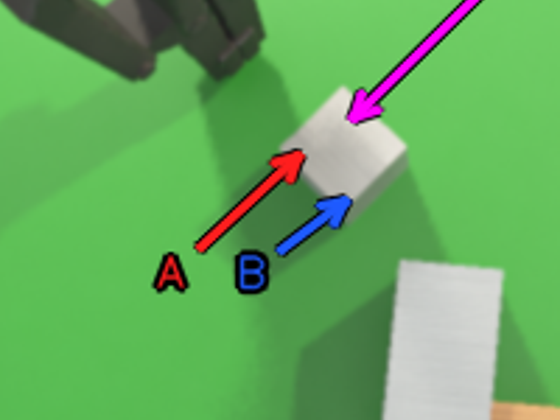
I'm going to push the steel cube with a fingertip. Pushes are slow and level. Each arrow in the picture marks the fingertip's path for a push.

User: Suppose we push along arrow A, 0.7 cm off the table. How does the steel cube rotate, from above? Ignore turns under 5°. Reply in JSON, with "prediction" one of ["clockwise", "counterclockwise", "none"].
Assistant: {"prediction": "clockwise"}
